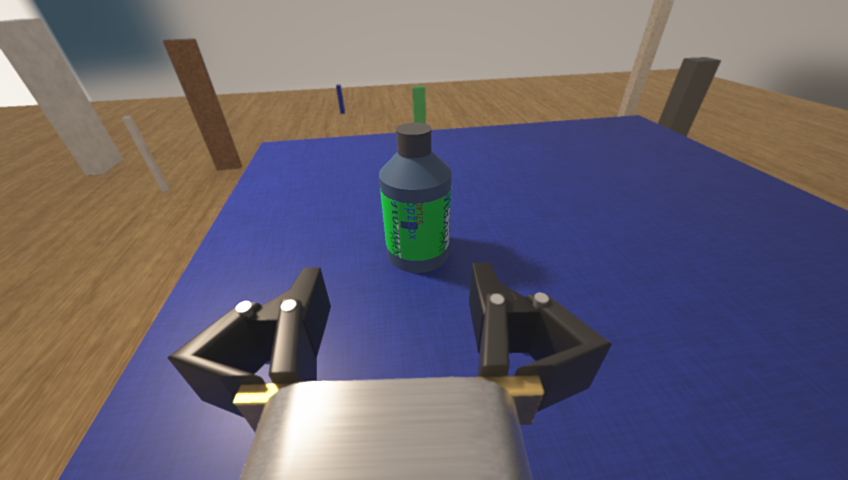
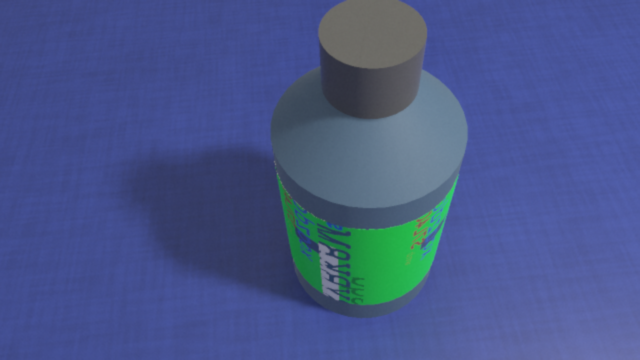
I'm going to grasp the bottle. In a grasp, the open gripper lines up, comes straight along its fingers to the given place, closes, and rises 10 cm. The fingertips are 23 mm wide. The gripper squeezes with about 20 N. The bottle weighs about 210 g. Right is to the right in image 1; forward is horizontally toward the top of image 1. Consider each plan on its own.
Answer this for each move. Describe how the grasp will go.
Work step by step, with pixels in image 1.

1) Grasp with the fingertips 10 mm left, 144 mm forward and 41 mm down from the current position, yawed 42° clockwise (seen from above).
Open fingertips: (375, 187) and (427, 210)
Their height above the table: 73 mm
Way in: clear.
The fingers overlap it by 9 mm from their tips.
They only catch its edge, so the first finger pushes it aside.
Answer: A finger catches its edge, and pushes it aside.

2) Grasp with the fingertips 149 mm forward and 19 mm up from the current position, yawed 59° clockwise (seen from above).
Open fingertips: (390, 112) and (432, 134)
Their height above the table: 134 mm
Way in: clear.
The fingers overlap it by 5 mm from their tips.
They only catch its edge, so the first finger pushes it aside.
Answer: A finger catches its edge, and pushes it aside.
